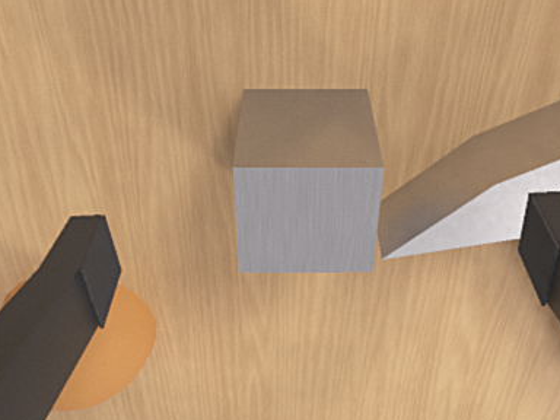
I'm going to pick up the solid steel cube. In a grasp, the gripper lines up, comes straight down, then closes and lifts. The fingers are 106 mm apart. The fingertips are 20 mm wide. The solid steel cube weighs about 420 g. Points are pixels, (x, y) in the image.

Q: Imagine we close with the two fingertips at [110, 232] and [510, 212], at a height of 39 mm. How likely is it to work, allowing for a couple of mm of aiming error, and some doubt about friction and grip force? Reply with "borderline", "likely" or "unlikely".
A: borderline
